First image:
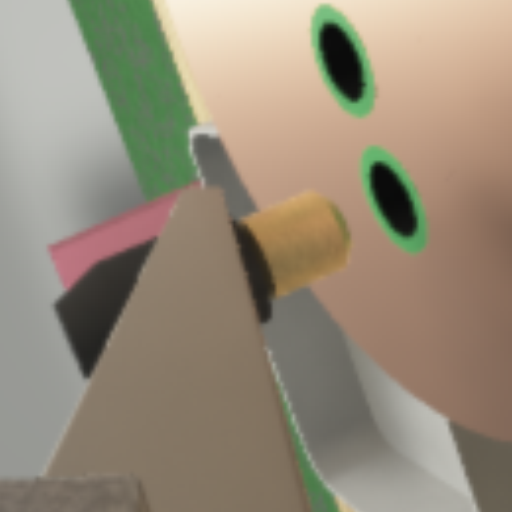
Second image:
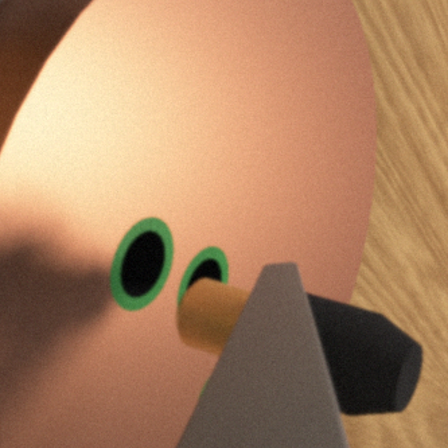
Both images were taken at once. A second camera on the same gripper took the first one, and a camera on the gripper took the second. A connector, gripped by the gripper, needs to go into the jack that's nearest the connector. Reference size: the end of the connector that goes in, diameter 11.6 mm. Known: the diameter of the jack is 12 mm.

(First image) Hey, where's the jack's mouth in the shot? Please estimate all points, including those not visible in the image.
(392, 199)
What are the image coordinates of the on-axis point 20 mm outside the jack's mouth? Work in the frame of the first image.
(270, 257)
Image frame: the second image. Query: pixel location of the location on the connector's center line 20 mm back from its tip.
(295, 342)
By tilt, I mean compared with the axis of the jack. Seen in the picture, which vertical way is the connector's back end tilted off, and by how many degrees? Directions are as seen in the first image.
Up, 2°
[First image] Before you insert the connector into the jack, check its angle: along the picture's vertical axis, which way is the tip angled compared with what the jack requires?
Down
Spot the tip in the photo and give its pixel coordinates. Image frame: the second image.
(189, 309)
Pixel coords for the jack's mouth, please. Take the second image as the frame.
(143, 264)
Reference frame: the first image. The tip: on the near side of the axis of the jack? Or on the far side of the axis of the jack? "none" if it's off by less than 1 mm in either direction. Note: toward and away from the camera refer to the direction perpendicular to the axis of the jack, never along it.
Near side
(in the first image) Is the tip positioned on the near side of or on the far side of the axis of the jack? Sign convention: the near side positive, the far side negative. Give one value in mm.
4.7
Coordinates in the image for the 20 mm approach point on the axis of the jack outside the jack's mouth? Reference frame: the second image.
(240, 297)
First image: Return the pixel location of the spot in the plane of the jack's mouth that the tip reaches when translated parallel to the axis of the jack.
(405, 193)
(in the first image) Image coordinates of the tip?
(336, 225)
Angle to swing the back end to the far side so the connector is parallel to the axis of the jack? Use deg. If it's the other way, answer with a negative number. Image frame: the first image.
-2
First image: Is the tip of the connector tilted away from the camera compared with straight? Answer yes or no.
no
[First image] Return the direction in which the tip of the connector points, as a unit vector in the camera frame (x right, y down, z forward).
[0.90, -0.38, 0.20]
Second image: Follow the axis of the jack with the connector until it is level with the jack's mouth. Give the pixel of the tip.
(137, 291)
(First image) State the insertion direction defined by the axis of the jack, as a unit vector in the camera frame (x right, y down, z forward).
[0.89, -0.40, 0.23]
